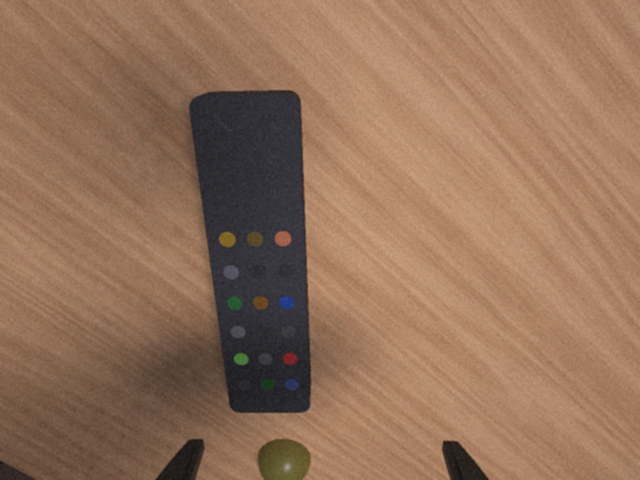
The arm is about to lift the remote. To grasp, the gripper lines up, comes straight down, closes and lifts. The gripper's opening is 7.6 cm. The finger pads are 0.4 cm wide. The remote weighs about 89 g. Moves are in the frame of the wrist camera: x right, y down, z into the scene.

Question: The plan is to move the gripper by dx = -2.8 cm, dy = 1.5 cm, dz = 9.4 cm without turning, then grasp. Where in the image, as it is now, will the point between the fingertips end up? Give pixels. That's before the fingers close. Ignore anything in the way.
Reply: (269, 389)

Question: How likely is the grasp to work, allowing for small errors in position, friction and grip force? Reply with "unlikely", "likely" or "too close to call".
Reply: likely
